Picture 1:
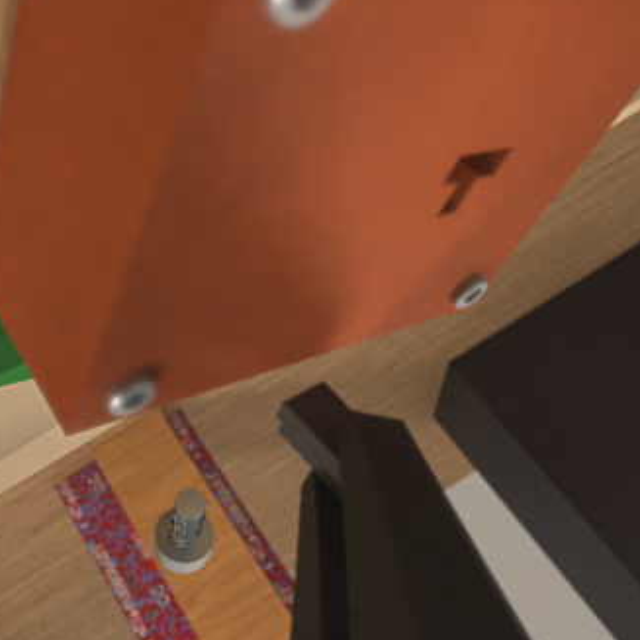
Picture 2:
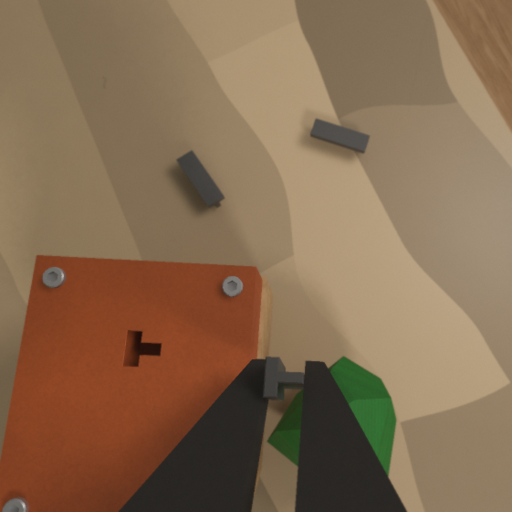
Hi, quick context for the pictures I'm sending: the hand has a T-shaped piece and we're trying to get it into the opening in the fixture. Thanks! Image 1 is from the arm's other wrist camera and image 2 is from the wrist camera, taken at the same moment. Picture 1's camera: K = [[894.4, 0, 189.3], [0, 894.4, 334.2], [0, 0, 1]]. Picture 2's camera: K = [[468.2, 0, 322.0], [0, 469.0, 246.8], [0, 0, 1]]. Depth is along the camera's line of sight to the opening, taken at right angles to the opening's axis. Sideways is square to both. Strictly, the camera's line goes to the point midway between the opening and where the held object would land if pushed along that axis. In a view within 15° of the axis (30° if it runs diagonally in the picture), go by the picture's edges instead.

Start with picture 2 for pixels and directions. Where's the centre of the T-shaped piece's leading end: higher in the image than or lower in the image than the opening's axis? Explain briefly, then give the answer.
Tip at [289, 384], opening at [142, 348]
Gap along the axis ≈ 0.7 mm
Pushed straight in, it lands at [289, 384]
Its miss has a component of 35.7 px toward the bottom of the picture
Scale that way ≈ 4.26 px/mm
Offset = 35.7 / 4.26 = 8.4 mm
Answer: lower
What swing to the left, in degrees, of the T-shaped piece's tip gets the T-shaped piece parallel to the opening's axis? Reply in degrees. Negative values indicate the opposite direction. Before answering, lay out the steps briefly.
Tip at [289, 384]
20 mm back along its center line: [284, 378]
If it were straight, that would be at [288, 392]
The difference has a component of 3.6 px to the left
At about 5.0 px/mm, that's 3.6 / 5.0 = 0.7 mm
Its back end leans asin(0.7 / 20) = 2° that way, so its tip points to the right
Answer: 2
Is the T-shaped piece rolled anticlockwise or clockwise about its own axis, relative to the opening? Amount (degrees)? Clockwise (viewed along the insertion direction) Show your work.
Across its tip, its midline runs from [273, 383] to [305, 385]
Matched to the opening, that would run from [273, 383] to [305, 385]
So it's rolled about 0°
Answer: 0°
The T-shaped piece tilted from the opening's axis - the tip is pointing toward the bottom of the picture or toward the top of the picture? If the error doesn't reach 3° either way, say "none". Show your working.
Tip at [289, 384]
20 mm back along its center line: [284, 378]
If it were straight, that would be at [288, 392]
The difference has a component of 13.0 px toward the top of the picture
At about 5.2 px/mm, that's 13.0 / 5.2 = 2.5 mm
Its back end leans asin(2.5 / 20) = 7° that way, so its tip points toward the bottom of the picture
Answer: down
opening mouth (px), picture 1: [466, 184]
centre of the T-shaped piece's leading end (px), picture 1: [292, 408]
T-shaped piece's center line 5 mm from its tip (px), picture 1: [318, 436]
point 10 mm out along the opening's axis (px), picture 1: [531, 249]
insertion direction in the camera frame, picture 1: [-0.51, -0.73, 0.46]
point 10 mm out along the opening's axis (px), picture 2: [128, 349]
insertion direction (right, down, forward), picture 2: [-0.06, 0.21, 0.98]
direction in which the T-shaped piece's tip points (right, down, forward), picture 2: [-0.02, 0.33, 0.94]
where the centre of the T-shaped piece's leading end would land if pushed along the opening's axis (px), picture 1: [288, 404]
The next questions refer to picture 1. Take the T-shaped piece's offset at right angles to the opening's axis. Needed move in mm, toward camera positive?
18.4 mm
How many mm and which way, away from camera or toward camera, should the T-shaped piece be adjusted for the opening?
18.4 mm toward the camera.
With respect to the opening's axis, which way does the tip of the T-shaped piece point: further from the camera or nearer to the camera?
nearer
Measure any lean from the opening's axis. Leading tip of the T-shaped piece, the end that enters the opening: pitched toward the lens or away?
Toward the lens
